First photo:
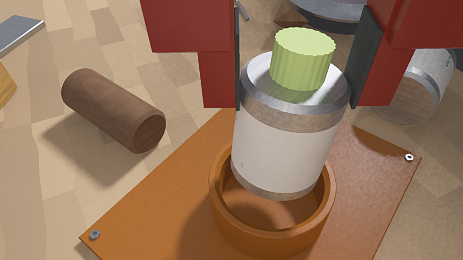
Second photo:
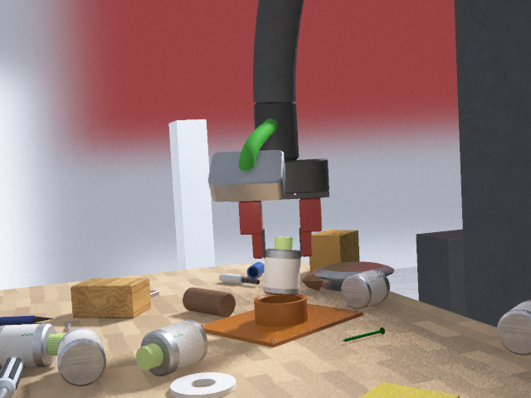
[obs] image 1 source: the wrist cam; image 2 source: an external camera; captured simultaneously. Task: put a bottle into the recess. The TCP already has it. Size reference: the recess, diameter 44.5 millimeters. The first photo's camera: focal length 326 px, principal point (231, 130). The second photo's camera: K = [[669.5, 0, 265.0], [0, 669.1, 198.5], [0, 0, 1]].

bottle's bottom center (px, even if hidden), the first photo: (273, 167)
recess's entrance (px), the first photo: (271, 176)
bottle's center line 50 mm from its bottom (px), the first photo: (299, 61)
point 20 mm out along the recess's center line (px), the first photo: (275, 147)
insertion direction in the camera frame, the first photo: [0.02, 0.66, 0.75]
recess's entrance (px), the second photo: (280, 297)
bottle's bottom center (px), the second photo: (280, 293)
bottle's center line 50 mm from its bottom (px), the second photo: (283, 244)
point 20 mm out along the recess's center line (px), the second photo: (279, 278)
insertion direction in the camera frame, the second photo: [0.06, 1.00, 0.06]
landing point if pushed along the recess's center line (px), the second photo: (281, 297)
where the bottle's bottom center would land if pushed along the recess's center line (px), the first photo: (272, 172)
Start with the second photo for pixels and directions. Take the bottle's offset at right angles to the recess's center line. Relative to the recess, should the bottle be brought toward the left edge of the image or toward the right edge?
It should be brought toward the left edge.
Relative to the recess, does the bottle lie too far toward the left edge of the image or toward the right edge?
It lies too far toward the right edge.
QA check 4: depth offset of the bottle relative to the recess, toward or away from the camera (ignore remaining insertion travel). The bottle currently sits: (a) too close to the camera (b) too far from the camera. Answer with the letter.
b
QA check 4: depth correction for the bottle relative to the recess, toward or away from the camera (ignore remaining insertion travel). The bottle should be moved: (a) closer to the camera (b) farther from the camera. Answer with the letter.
a
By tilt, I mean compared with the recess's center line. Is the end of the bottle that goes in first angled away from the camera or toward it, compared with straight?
toward
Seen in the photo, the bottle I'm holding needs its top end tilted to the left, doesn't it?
Yes
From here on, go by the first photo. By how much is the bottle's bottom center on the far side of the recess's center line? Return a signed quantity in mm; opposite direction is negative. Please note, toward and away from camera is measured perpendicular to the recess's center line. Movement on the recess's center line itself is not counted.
+2
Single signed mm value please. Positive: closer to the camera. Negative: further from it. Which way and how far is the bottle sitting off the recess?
-2
